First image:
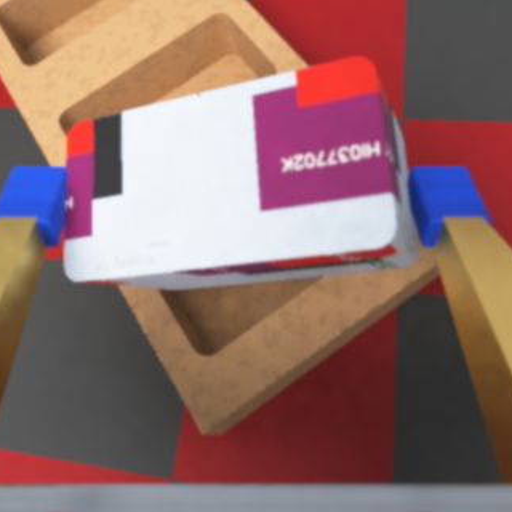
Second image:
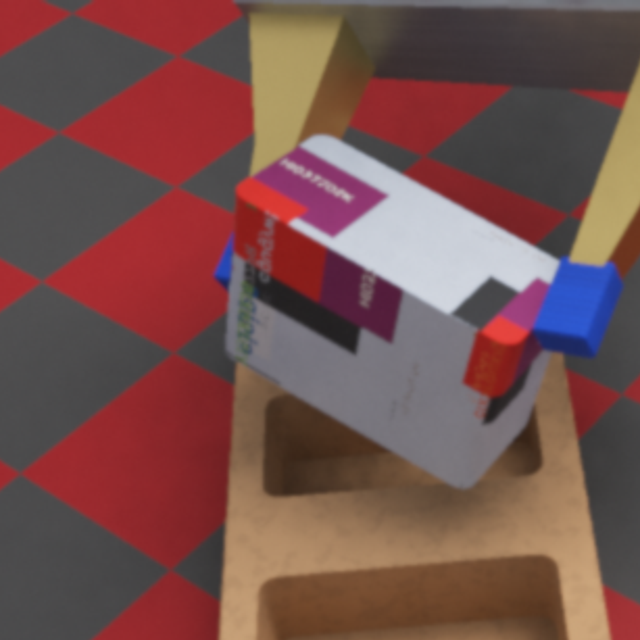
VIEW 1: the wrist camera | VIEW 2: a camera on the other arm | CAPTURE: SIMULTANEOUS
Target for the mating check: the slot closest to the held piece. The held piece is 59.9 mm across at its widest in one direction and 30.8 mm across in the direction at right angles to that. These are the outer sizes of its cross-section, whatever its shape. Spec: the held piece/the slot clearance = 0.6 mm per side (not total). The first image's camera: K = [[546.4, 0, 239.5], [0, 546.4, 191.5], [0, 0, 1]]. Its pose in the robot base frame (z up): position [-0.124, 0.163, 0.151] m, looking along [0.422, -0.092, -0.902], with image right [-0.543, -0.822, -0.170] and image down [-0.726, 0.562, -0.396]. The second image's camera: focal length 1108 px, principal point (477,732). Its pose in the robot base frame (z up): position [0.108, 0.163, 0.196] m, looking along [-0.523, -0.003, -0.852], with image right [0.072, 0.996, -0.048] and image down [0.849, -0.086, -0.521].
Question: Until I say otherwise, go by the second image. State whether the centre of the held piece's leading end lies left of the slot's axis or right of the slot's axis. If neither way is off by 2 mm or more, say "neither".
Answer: left
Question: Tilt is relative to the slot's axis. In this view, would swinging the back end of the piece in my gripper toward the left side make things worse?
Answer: No
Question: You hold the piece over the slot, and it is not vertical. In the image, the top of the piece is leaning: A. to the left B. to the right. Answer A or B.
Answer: B
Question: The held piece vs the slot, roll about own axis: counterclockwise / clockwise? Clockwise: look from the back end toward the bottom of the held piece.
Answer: clockwise
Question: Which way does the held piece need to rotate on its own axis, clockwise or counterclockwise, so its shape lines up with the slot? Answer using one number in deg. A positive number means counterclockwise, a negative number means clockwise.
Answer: +33
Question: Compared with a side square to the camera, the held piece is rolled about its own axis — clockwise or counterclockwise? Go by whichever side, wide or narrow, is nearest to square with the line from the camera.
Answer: clockwise
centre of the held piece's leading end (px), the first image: (275,212)
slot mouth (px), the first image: (270,236)
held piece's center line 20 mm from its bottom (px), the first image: (241,194)
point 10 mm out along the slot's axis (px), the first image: (264,222)
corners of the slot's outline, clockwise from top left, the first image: (137,256), (329,125), (410,214), (202,363)
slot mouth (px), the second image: (400,433)
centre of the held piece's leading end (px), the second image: (379,385)
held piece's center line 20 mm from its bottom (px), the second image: (396,304)
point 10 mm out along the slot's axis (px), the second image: (395,398)
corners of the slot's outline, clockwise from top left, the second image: (265,396), (530,372), (545,474), (261,499)
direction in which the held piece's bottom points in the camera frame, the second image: [-0.24, 0.54, 0.81]
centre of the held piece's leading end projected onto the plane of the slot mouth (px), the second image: (387,433)
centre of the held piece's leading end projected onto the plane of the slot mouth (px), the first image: (281,231)
